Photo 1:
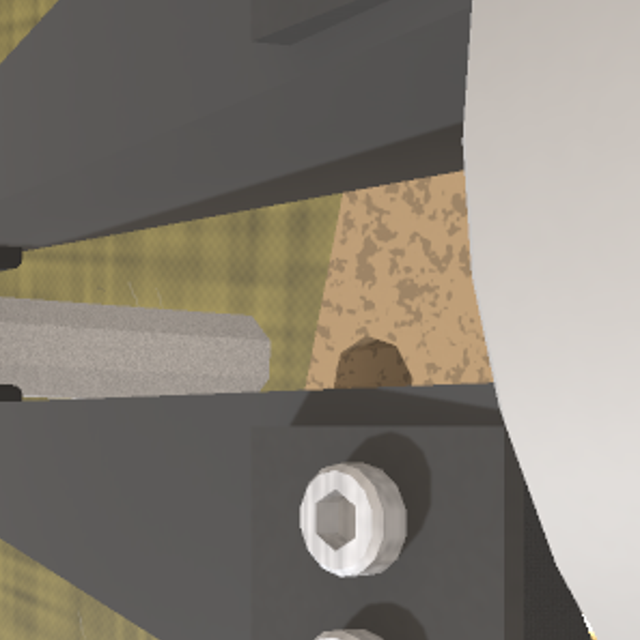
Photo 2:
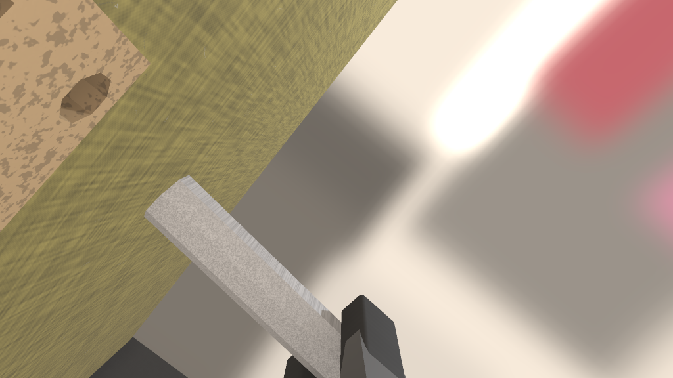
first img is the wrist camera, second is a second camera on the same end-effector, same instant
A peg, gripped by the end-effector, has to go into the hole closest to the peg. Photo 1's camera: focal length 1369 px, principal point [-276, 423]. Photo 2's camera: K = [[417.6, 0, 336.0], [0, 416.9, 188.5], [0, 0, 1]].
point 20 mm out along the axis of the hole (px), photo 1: [267, 396]
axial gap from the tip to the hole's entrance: 2.71 cm
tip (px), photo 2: [166, 195]
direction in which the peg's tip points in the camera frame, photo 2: [-0.69, -0.71, -0.12]
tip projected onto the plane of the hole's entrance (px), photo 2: [67, 118]
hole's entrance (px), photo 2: [85, 98]
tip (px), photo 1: [237, 361]
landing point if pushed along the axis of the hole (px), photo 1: [381, 345]
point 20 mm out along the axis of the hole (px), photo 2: [159, 155]
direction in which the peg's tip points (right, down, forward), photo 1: [0.93, 0.03, 0.36]
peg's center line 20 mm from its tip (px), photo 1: [115, 353]
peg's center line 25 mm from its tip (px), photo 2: [247, 272]

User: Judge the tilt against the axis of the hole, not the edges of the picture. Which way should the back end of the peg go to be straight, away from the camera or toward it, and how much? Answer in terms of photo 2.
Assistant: Toward the camera, 5 degrees.

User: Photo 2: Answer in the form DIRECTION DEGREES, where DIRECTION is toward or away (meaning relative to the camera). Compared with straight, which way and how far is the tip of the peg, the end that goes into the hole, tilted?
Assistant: toward 5

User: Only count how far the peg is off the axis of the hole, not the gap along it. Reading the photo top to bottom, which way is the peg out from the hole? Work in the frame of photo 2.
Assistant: Toward the bottom

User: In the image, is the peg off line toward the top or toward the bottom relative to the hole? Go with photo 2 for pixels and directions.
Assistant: Toward the bottom
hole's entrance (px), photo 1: [372, 383]

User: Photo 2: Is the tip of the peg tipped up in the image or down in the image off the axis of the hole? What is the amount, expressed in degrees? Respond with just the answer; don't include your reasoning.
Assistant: 6° up

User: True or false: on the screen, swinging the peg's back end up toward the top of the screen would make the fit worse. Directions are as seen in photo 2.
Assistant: False
